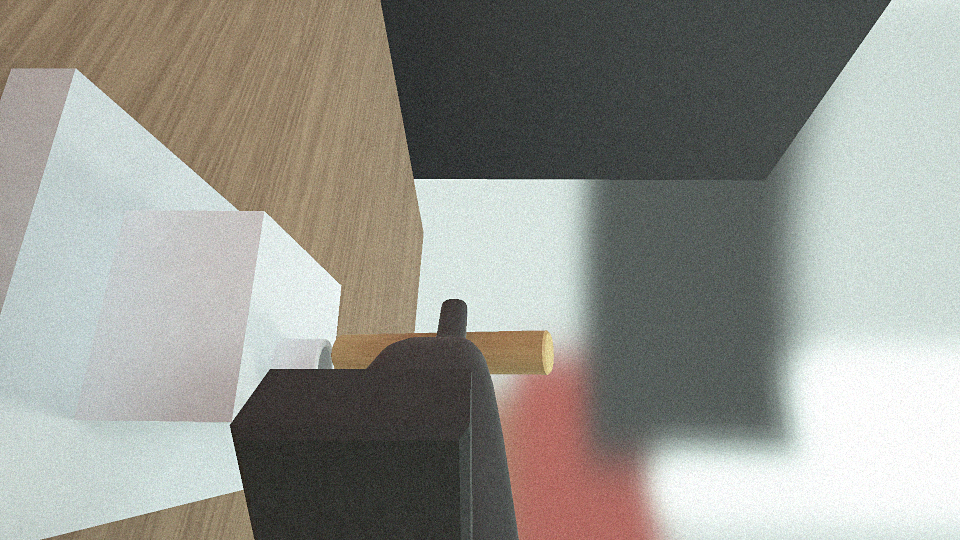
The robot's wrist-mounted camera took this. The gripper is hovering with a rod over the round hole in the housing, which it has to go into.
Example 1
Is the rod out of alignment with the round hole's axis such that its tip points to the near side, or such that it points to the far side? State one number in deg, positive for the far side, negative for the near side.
19.4
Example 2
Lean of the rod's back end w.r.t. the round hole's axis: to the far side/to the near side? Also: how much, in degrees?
Near side, 19.4 deg
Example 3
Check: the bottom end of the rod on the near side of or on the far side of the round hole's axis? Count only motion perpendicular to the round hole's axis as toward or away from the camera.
Far side
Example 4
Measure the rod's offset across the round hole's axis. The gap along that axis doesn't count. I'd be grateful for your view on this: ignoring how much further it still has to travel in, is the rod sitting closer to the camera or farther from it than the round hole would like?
farther
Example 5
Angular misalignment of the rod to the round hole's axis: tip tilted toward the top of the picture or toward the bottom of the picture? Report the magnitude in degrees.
Down, 0.5 deg
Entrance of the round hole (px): (325, 368)
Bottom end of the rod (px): (341, 353)
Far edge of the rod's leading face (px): (351, 353)
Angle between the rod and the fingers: 72.7 deg
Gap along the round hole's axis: 3 mm
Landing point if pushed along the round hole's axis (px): (329, 353)
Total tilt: 19.4 deg
